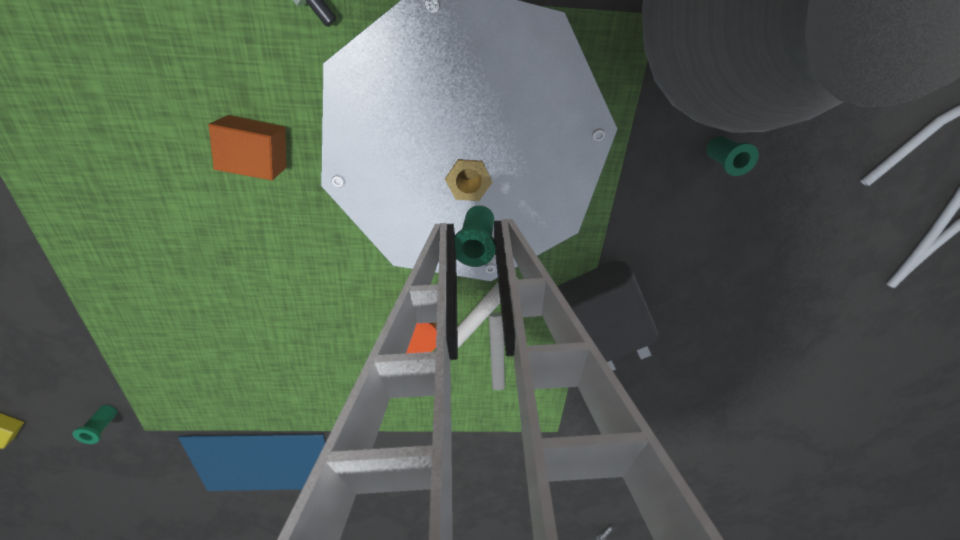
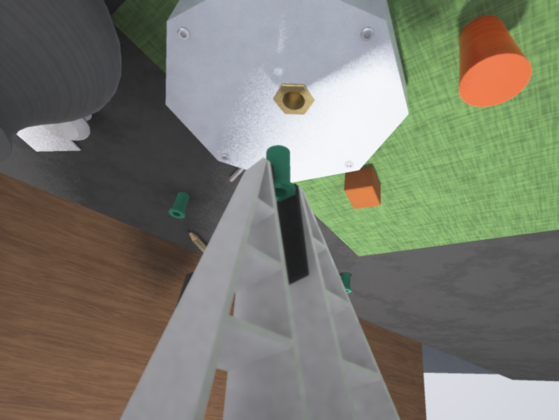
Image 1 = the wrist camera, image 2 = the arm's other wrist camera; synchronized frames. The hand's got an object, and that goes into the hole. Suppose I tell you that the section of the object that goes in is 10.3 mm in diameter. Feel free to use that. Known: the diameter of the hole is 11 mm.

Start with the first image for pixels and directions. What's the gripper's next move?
Tilt the object's rear end 8.4° to the right and 3.7° nearer to the camera, pivoting on its tip. Move the object 3.3 mm to the left and 0.5 mm nearer to the camera. Then guide it straight in.
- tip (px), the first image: (479, 218)
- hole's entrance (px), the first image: (468, 181)
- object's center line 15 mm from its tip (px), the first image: (475, 241)
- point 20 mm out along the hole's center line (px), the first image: (469, 199)
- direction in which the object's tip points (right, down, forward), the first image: [0.10, -0.59, 0.80]
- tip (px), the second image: (278, 152)
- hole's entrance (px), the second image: (293, 100)
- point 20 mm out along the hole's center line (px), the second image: (287, 130)
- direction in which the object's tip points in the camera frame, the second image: [0.01, -0.88, 0.47]
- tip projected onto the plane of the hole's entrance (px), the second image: (290, 95)
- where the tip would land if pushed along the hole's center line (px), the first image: (476, 182)
